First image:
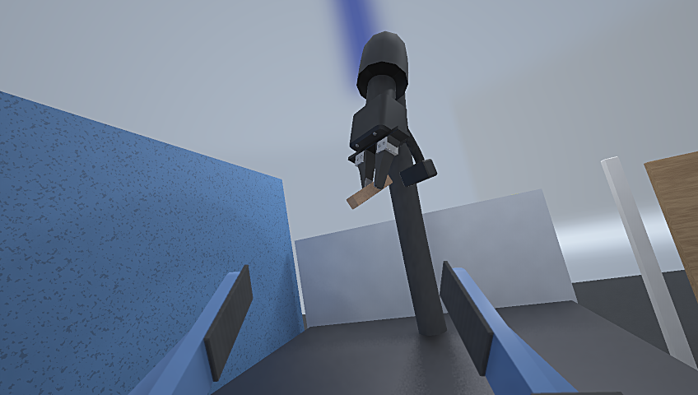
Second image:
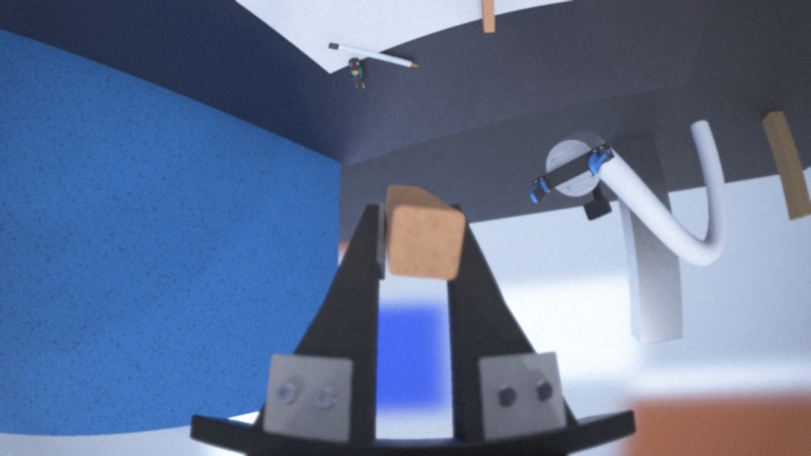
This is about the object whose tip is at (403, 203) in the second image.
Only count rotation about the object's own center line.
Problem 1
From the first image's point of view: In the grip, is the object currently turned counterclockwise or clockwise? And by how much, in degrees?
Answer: Counterclockwise, 7°
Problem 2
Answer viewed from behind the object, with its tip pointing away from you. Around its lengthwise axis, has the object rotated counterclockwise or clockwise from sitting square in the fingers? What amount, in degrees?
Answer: Clockwise, 7°
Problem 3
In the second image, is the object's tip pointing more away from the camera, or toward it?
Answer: Away
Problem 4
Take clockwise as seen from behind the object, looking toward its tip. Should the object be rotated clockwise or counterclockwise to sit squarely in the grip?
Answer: Counterclockwise
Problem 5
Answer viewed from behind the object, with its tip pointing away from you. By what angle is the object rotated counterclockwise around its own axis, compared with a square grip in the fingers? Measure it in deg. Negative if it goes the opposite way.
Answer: -7
